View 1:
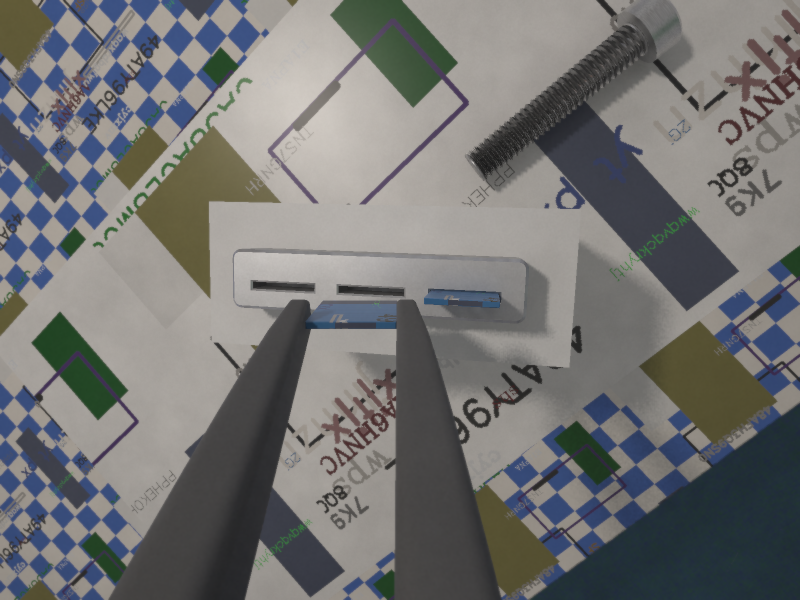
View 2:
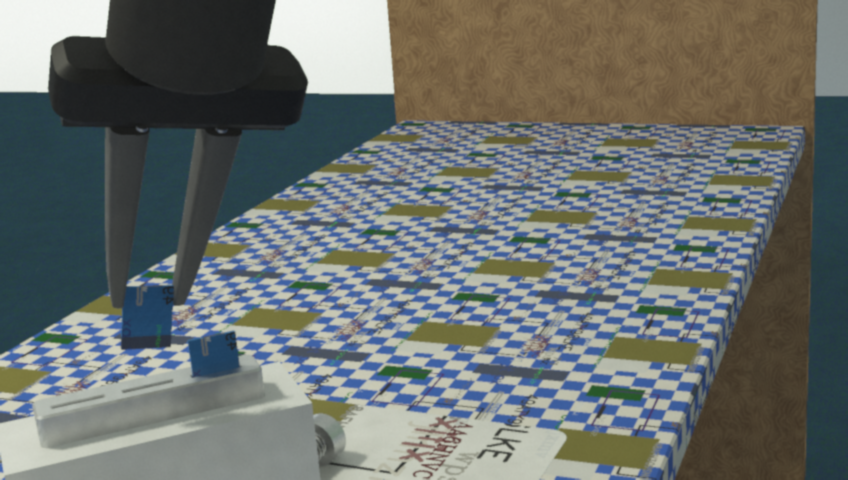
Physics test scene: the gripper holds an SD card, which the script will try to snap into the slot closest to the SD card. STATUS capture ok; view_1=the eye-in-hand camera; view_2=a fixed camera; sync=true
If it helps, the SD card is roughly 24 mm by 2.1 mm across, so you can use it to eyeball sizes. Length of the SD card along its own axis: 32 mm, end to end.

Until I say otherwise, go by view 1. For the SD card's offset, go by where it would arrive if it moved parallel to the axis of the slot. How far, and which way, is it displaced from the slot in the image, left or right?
1.3 mm right
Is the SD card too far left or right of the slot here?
right
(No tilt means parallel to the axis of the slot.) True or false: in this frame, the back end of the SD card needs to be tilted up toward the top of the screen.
True
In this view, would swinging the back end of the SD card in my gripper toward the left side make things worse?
No
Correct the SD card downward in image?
No
